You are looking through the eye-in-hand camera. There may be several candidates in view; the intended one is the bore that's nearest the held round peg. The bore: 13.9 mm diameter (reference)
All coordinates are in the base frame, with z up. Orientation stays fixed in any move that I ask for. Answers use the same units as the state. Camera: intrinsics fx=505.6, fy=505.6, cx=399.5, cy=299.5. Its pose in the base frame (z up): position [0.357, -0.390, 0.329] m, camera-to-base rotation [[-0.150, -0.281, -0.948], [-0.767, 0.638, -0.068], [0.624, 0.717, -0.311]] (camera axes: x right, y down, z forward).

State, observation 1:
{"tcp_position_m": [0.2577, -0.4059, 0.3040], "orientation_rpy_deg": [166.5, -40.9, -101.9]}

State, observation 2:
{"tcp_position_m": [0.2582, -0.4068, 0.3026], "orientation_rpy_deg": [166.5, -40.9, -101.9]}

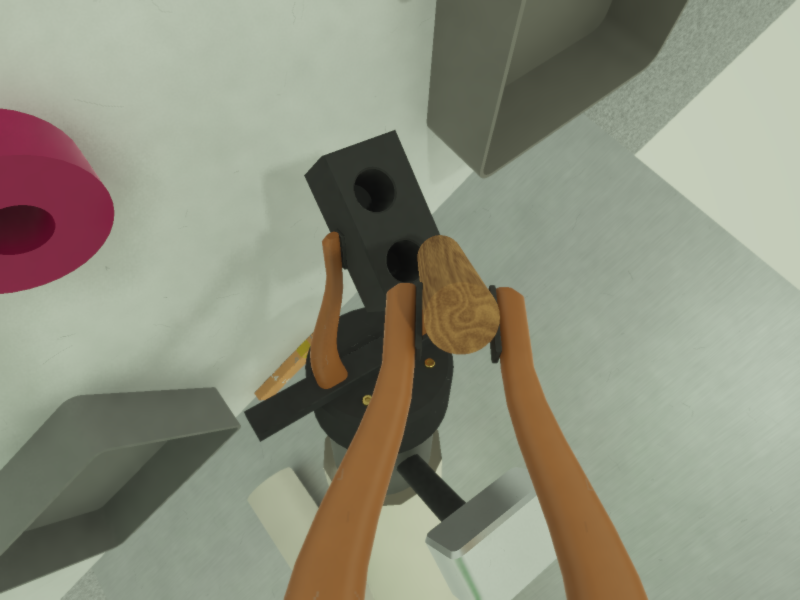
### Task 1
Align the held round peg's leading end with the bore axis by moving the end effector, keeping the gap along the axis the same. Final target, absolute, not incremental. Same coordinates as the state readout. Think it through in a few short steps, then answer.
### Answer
Now at [0.2582, -0.4068, 0.3026]
Move by [0.0017, 0.0015, -0.0019]
x: 0.2582 + 0.0017 = 0.2599
y: -0.4068 + 0.0015 = -0.4053
z: 0.3026 - 0.0019 = 0.3007
Final answer: [0.2599, -0.4053, 0.3007]

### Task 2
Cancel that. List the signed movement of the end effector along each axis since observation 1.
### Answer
[0.0005, -0.0009, -0.0014]
